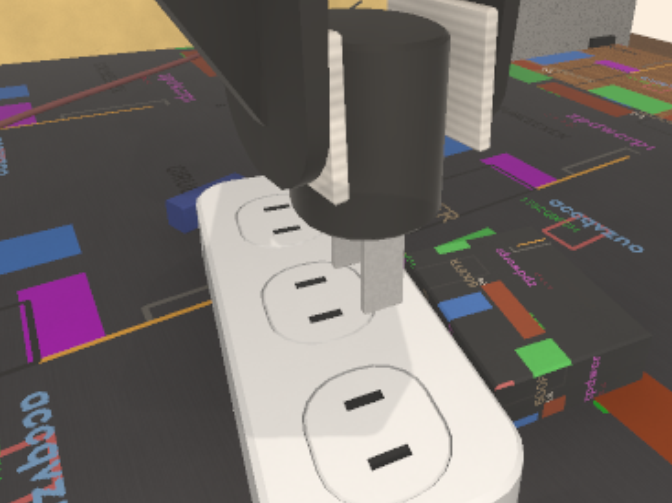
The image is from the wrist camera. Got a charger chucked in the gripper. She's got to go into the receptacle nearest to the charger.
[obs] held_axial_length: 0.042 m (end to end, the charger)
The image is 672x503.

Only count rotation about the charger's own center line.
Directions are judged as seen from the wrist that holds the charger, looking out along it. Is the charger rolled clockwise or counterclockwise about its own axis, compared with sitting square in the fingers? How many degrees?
12° clockwise
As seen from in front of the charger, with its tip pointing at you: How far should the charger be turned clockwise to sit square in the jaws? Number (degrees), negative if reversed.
12
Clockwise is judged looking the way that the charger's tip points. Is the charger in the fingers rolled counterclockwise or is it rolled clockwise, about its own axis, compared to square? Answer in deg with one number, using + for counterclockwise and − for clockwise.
-12
